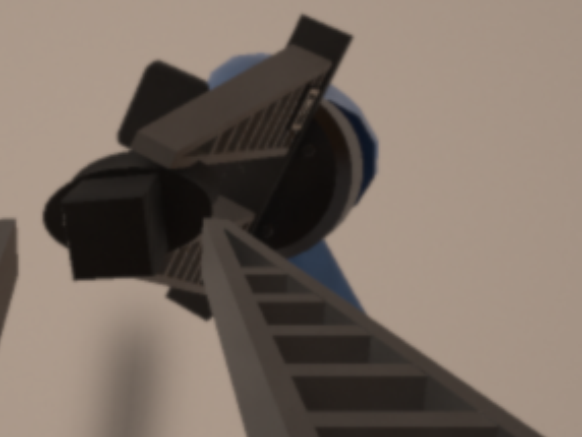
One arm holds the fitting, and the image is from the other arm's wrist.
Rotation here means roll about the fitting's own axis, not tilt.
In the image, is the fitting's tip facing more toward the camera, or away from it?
toward

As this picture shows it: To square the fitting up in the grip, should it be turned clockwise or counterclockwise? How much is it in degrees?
clockwise, 30 degrees

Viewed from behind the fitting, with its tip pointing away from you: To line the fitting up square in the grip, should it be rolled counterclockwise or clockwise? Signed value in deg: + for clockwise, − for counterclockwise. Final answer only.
-30
